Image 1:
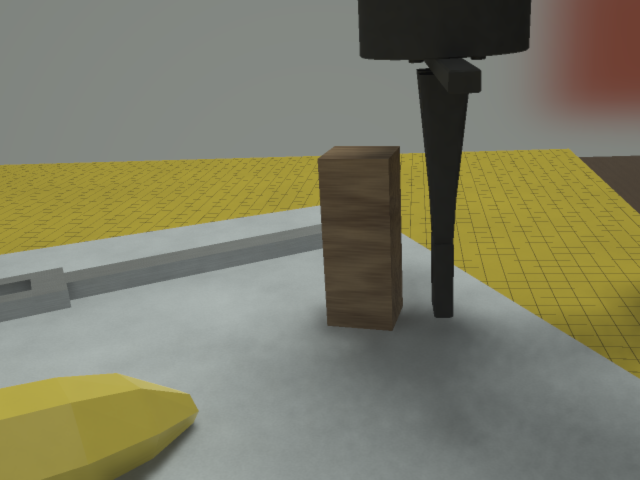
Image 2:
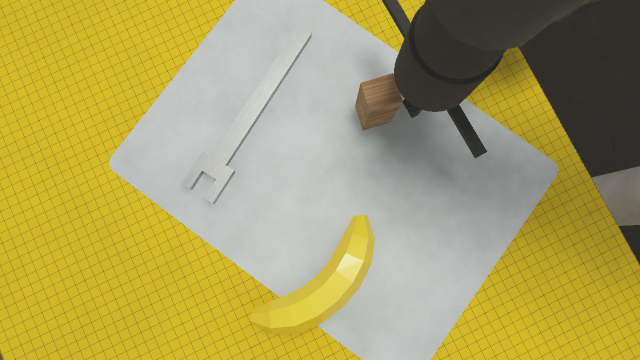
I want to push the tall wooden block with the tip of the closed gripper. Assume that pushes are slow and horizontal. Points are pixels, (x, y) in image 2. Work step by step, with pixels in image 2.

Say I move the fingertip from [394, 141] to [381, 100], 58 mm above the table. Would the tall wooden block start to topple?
Center of mass: [376, 103]
The push is 58 mm up, and the edge of the base is 12 mm past the center of mass.
Tipping takes table friction over about 0.2, and most tables have more.
Answer: Yes
